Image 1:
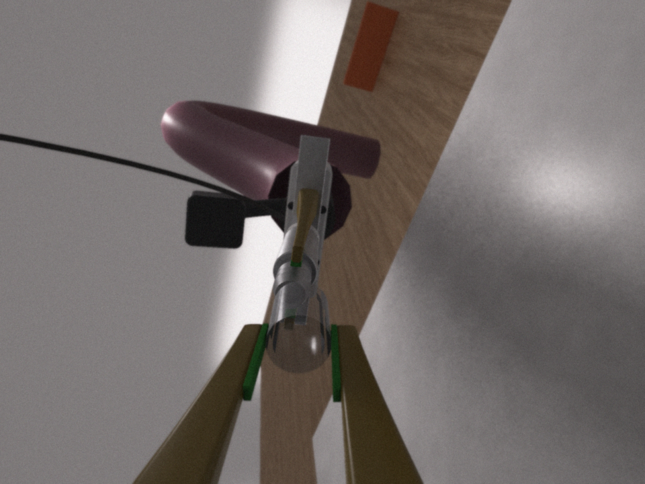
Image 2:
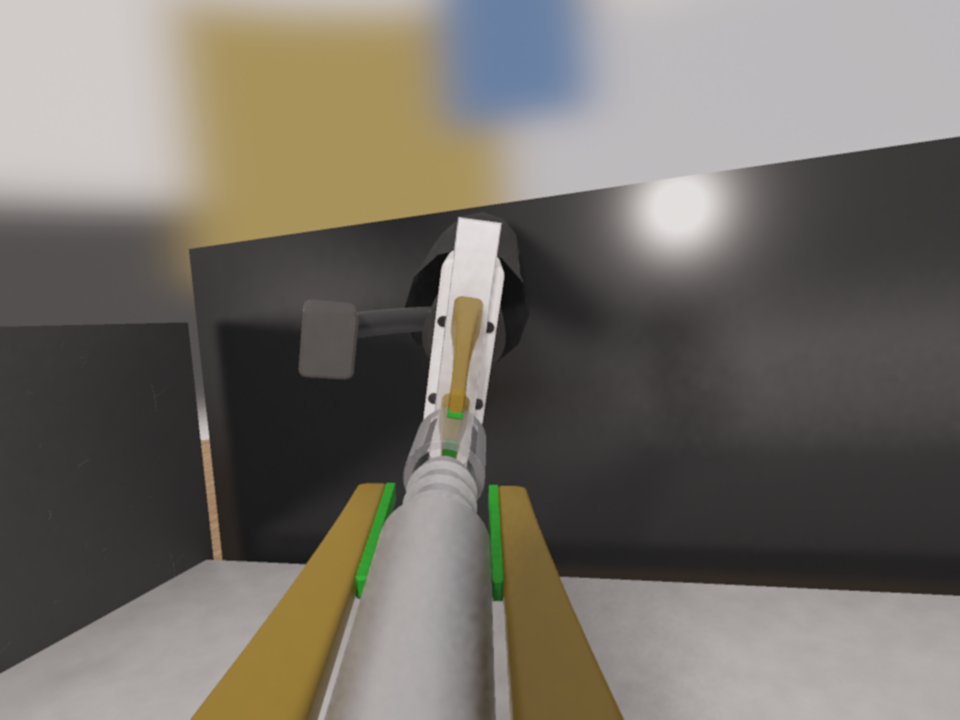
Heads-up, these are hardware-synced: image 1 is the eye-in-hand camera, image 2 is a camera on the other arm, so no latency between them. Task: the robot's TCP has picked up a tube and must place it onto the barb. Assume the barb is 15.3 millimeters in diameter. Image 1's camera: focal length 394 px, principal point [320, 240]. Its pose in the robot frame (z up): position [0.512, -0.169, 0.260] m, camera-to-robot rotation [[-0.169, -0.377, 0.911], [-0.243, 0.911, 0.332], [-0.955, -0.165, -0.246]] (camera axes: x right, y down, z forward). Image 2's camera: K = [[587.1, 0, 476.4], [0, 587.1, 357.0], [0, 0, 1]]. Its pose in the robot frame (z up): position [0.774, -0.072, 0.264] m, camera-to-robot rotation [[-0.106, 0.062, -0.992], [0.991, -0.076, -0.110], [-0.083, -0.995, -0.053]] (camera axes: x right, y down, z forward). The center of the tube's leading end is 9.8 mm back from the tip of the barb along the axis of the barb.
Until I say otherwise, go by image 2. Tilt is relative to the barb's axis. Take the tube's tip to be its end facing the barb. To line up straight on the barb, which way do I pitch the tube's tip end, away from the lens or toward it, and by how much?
Away from the lens, 2°

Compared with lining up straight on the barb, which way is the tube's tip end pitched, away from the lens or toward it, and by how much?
Toward the lens, 2°

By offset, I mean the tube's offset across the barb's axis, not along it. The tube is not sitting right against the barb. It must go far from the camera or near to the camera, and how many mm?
Near to the camera, by 4.7 mm.

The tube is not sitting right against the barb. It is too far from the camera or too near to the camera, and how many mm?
Too far from the camera, by 4.7 mm.

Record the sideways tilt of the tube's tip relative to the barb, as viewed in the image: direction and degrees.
Left, 2°

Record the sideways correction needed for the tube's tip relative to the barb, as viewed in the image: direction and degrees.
Right, 2°

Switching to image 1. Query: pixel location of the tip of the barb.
[290, 294]

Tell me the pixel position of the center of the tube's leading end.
[300, 305]

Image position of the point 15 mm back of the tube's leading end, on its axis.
[299, 326]

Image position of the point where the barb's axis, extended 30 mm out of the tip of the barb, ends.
[282, 332]

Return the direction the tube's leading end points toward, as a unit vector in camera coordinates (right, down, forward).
[-0.02, -0.29, 0.96]

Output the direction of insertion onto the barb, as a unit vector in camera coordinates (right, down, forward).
[0.01, -0.26, 0.97]

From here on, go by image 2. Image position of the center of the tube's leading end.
[443, 479]

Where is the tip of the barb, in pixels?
[443, 480]

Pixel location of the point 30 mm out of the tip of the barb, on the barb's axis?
[450, 430]

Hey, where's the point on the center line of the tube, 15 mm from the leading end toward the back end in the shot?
[448, 455]

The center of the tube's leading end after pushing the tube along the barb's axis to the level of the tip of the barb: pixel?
[441, 498]

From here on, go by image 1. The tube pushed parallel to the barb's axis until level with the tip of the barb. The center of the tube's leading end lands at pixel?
[302, 295]

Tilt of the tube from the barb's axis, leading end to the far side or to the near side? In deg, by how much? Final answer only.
Near side, 1°

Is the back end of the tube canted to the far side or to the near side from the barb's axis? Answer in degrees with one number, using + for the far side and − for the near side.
1

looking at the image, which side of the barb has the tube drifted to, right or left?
right

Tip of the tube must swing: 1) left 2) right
2
